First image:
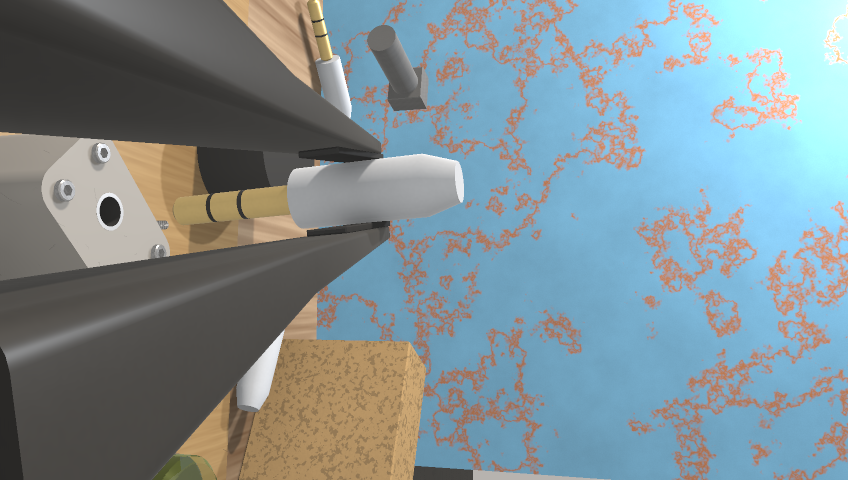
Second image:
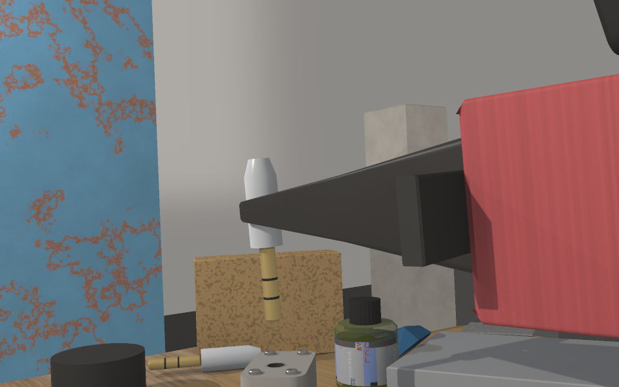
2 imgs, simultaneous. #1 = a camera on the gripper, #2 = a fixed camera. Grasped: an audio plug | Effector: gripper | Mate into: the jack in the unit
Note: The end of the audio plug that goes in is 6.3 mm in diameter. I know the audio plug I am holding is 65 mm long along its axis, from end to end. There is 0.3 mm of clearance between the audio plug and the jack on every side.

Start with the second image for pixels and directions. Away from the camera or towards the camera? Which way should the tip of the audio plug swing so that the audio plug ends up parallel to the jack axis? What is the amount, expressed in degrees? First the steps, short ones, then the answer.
If it were straight, the audio plug would be seen about 80° from end-on
It's seen about 78° from end-on
Its tail end leans 80 - 78 = 2° towards the camera, so its tip points away from the camera
=> 2 degrees towards
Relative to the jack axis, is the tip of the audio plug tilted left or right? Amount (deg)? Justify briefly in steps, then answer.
Tip at [273, 320]
50 mm back along its center line: [262, 195]
If it were straight, that would be at [268, 195]
The difference has a component of 6.3 px left
At about 2.52 px/mm, that's 6.3 / 2.52 = 2.5 mm
Its tail end leans asin(2.5 / 50) = 3° that way, so its tip points right
=> 3 degrees right
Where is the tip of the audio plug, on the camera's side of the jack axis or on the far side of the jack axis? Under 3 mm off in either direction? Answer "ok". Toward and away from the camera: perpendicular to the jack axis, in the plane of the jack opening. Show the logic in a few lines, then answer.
The second image: tip at [273, 320], jack at [276, 365]
The first image: tip at [178, 211], jack at [110, 211]
Let g be the gap along the axis, d the offset away from the second image's camera, and s the offset to the right in the second image
s ≈ -0.2 mm
In the second image it looks 17.1 mm out along the axis: 0.97 g + 0.24 d = 17.1
In the first image it looks 0.5 mm across the axis (down is positive): 0.67 d + 0.74 s = 0.5
Solving: g = 17.4 mm, d = 1.0 mm
=> ok
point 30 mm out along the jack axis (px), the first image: [226, 207]
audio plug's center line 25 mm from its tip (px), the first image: [279, 200]
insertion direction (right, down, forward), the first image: [-0.97, 0.02, 0.26]
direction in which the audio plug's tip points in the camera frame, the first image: [-0.96, 0.08, 0.26]
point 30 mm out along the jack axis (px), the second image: [272, 289]
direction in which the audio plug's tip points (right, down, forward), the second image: [0.09, 1.00, 0.03]
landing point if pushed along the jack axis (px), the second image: [275, 364]
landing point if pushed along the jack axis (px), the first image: [113, 213]
